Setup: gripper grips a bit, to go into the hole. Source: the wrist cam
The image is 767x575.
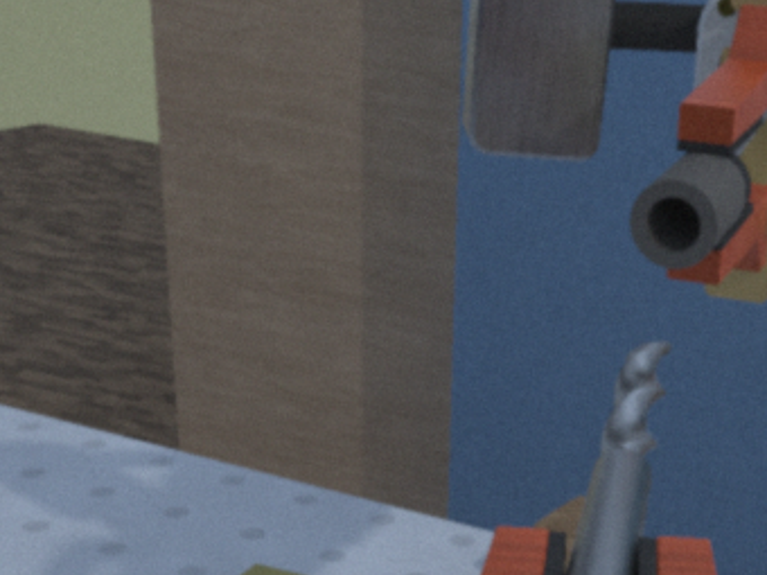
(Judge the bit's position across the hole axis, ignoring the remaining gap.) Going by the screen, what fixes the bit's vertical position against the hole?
Bring it higher

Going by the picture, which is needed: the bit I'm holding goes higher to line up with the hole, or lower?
higher

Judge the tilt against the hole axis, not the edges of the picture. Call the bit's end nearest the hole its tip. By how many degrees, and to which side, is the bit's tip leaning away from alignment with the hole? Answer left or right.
11 degrees, left

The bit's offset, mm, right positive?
-1 mm

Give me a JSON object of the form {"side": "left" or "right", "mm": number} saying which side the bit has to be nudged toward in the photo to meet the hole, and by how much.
{"side": "right", "mm": 1}
